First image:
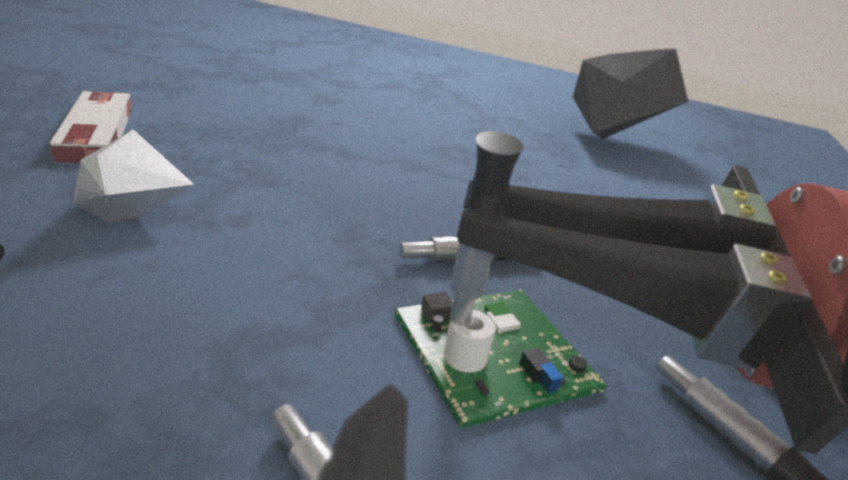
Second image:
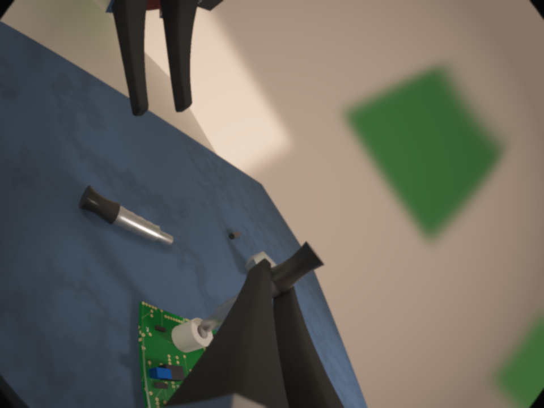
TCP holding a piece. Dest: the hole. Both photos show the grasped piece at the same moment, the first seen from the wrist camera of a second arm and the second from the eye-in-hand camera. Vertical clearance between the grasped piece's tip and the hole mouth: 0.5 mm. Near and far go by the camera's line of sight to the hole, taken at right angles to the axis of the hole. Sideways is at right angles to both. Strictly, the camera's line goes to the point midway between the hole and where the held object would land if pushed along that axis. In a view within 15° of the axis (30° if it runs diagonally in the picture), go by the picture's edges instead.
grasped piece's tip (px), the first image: (460, 318)
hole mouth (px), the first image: (473, 323)
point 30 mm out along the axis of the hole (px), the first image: (490, 255)
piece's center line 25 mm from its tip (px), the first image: (472, 267)
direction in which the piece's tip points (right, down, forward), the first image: [-0.12, 0.79, 0.60]
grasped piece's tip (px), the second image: (205, 326)
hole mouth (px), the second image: (202, 331)
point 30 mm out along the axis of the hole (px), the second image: (247, 312)
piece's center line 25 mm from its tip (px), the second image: (237, 306)
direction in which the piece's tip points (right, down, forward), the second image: [-0.78, 0.62, 0.07]
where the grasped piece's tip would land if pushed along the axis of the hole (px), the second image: (205, 326)
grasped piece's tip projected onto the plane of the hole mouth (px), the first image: (460, 319)
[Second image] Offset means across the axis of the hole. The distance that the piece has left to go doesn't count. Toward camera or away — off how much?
4 mm away from the camera.
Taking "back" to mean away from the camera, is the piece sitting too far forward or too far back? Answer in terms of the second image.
too far back
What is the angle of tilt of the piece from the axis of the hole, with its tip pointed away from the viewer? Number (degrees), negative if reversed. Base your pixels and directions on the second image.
3
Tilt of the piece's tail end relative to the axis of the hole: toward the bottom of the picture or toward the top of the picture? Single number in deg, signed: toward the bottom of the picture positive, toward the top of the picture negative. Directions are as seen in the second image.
-5
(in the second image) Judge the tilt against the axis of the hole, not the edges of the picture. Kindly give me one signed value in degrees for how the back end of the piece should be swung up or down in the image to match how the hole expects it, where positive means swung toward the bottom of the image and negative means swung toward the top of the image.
+5°
